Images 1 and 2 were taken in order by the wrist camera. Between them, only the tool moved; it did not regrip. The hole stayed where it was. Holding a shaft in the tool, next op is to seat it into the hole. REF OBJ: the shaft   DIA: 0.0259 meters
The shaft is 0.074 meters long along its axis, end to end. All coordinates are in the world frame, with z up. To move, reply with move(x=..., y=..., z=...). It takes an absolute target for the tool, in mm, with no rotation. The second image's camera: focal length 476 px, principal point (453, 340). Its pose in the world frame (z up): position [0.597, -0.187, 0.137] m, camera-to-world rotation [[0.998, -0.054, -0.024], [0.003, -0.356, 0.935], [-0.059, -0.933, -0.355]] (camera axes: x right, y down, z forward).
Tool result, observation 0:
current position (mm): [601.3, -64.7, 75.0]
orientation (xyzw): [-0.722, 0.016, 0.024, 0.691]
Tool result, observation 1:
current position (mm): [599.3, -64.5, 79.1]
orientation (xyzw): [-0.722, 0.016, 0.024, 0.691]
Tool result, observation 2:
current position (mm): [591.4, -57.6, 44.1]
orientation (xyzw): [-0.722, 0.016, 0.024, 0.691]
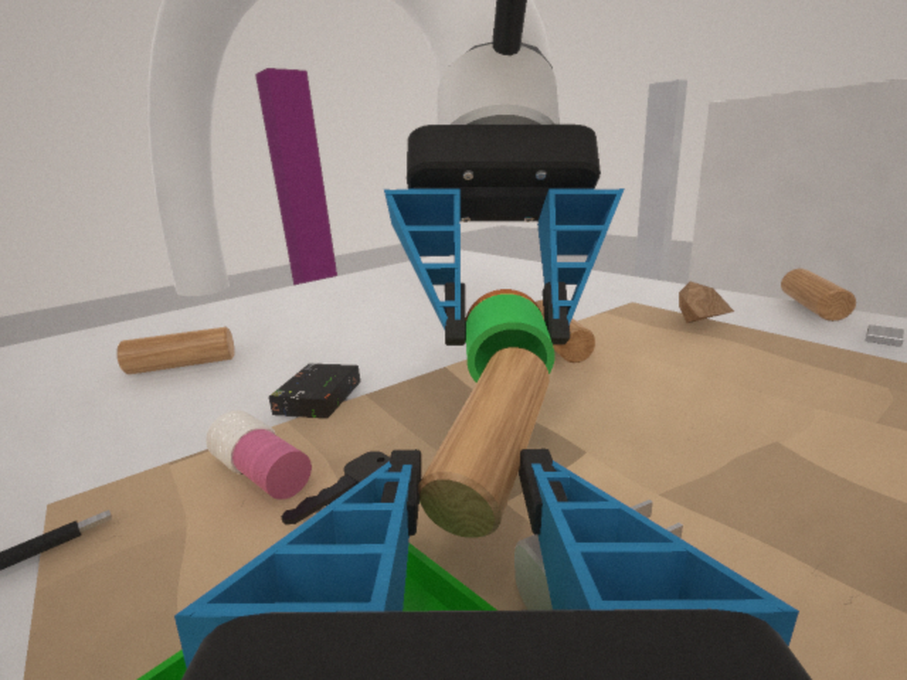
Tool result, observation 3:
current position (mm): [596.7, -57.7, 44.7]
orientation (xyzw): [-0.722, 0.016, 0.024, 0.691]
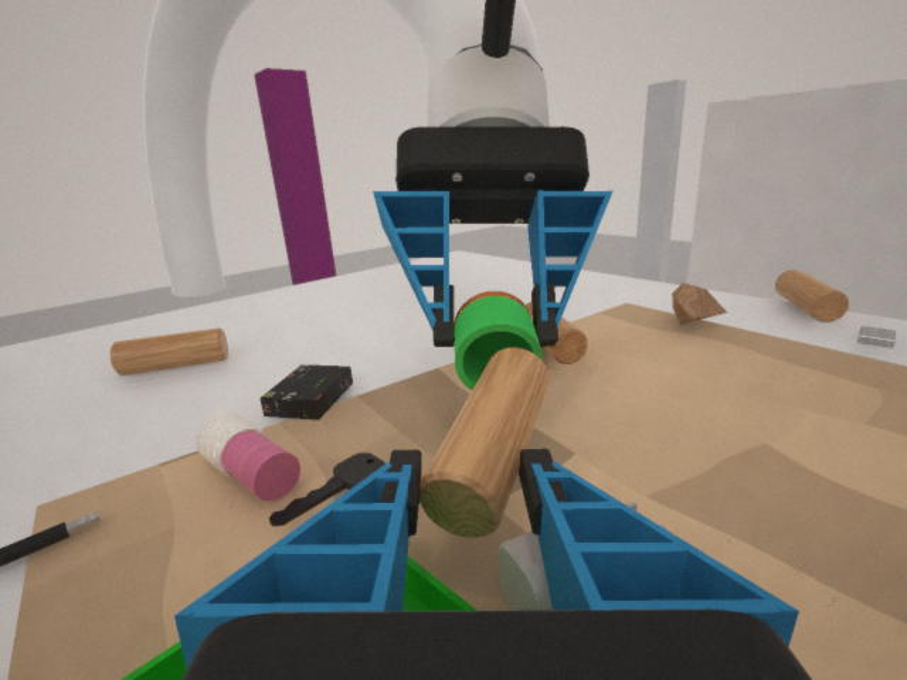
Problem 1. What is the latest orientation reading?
[-0.722, 0.016, 0.024, 0.691]
